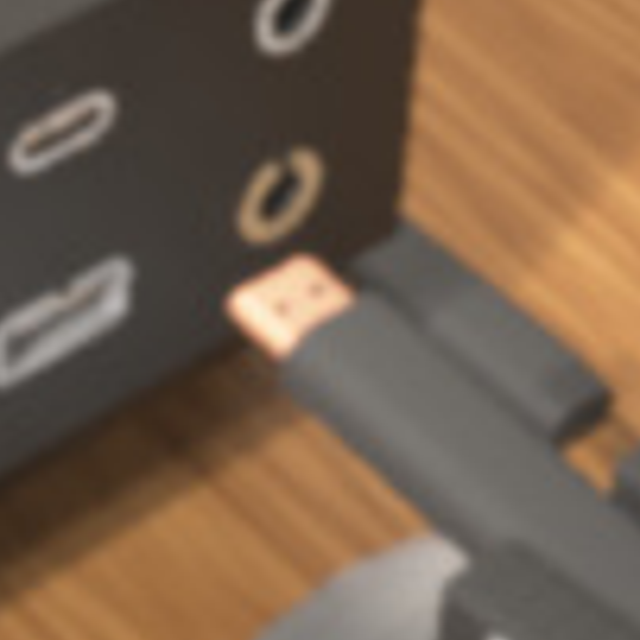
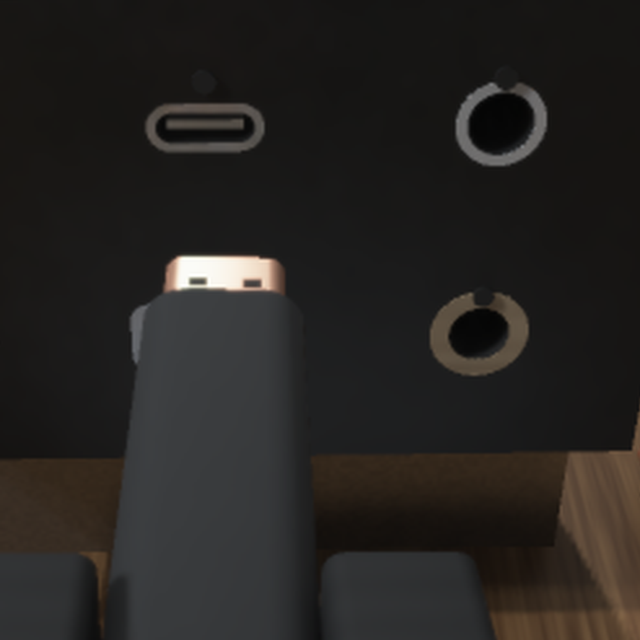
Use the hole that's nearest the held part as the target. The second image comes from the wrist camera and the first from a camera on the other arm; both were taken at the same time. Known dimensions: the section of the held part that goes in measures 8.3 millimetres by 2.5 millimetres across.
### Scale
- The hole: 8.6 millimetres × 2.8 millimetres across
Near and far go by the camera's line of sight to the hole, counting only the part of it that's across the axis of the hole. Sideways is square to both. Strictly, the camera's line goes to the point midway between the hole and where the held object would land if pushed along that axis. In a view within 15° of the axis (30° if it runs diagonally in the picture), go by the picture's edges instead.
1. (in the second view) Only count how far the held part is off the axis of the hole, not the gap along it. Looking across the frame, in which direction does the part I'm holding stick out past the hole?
To the right.

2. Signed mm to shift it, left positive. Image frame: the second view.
2 mm

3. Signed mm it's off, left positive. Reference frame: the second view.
-2 mm

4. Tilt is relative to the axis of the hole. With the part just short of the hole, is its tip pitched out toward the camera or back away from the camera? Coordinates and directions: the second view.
Out toward the camera

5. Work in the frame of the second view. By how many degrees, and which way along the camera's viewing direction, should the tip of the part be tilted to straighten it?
4° away from the camera

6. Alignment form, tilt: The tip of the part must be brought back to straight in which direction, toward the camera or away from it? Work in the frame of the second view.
The tip must be brought back 4° away from the camera.

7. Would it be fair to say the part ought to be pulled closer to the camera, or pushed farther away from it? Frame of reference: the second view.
pulled

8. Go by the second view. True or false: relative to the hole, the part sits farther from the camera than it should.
True

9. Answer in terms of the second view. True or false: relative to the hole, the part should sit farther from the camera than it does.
False
